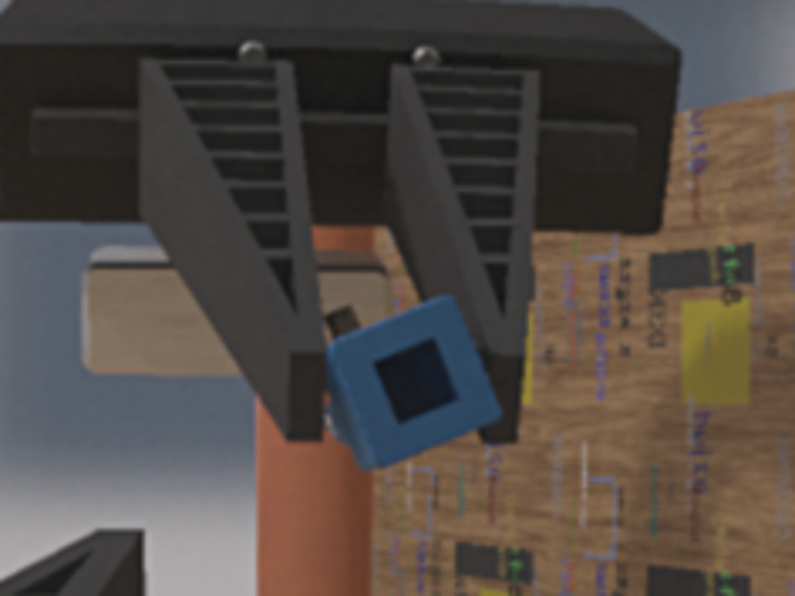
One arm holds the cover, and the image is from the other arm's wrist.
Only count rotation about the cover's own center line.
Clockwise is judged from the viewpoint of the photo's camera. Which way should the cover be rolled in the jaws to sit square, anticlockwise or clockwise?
Clockwise

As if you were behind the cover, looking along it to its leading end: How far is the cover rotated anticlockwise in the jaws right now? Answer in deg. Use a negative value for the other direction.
-23

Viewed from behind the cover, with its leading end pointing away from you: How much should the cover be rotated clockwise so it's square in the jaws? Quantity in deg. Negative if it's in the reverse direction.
-23
